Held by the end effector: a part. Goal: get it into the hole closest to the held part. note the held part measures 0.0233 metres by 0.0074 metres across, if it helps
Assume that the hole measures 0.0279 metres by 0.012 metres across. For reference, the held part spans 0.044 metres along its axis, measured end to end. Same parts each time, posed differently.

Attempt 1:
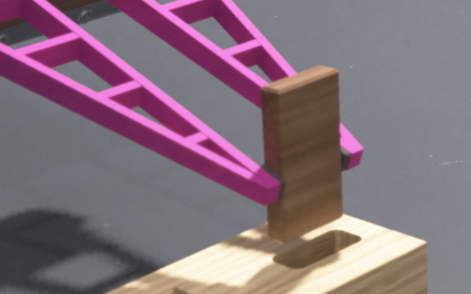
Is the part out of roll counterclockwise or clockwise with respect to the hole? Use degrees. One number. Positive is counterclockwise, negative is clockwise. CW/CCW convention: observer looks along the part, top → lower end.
0
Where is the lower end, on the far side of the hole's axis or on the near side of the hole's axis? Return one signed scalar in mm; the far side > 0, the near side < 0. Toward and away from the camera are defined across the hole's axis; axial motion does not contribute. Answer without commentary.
-0.8
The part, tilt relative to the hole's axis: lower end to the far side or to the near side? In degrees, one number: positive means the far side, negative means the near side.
0
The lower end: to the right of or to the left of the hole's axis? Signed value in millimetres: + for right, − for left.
-2.9
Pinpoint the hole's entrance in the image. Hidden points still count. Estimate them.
(317, 248)

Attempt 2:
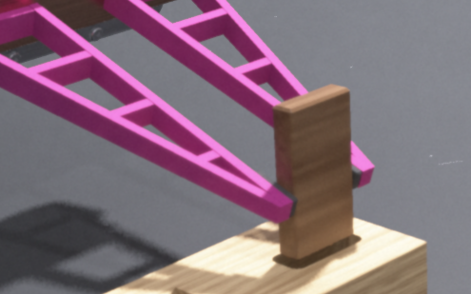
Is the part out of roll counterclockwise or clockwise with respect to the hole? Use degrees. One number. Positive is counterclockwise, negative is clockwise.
0
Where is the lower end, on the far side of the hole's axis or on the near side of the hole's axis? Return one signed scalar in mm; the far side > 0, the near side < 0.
0.0
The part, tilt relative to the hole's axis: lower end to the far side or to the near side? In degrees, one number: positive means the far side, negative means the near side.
0
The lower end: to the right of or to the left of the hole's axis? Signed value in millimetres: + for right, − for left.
0.0
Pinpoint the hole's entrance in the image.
(317, 248)

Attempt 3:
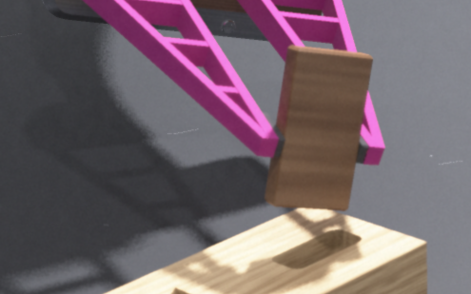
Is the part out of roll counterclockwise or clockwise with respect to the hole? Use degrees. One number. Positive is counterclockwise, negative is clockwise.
-22
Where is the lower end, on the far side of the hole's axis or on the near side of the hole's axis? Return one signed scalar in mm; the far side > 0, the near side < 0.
3.3
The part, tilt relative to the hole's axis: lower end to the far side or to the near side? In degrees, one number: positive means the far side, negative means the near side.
-12
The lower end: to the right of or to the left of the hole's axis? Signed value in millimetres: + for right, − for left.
-2.7
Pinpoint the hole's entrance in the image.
(317, 248)

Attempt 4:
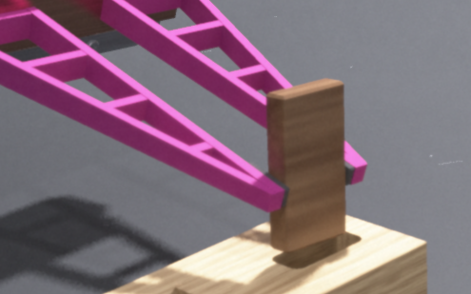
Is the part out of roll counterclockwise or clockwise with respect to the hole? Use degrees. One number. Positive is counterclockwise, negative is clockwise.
-1
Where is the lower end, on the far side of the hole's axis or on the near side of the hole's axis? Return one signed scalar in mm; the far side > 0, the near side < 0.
-2.8
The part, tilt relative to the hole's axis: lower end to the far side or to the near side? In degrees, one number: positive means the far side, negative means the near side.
-5
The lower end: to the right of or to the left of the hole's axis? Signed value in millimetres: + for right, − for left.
-2.3
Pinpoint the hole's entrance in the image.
(317, 248)

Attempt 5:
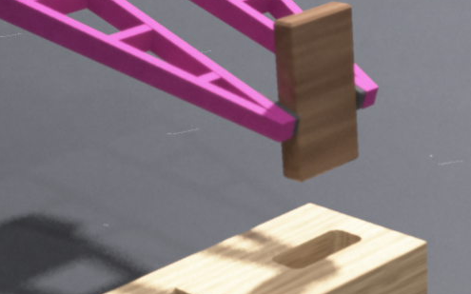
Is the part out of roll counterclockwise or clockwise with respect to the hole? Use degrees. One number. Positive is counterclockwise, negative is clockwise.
0
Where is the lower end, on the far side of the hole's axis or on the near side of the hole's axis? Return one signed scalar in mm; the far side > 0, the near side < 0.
1.2
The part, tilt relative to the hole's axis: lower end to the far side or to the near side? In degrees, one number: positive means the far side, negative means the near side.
-1
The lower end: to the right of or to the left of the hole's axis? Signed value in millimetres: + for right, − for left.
2.0
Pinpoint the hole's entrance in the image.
(317, 248)

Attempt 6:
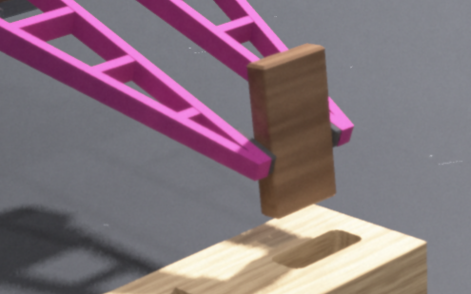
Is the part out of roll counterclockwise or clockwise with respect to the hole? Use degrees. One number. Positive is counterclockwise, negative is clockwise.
-1
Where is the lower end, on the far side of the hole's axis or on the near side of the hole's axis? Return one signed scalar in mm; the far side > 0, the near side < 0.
5.8
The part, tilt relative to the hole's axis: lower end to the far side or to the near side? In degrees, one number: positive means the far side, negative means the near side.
-2
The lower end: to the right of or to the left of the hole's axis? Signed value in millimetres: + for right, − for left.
-4.5
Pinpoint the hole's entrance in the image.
(317, 248)

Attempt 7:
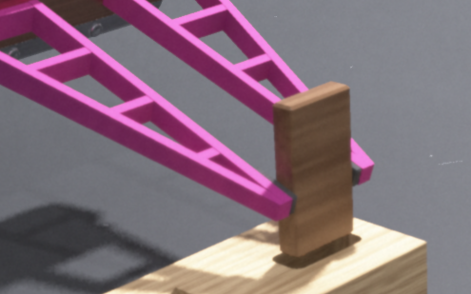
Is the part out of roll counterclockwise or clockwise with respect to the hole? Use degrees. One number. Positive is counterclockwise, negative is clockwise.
0
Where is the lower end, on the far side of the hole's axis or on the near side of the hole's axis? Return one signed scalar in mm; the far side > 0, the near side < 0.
0.0
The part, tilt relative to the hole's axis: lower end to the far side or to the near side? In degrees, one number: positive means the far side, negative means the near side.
0
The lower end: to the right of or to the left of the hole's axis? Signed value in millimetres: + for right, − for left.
0.0
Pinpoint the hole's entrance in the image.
(317, 248)
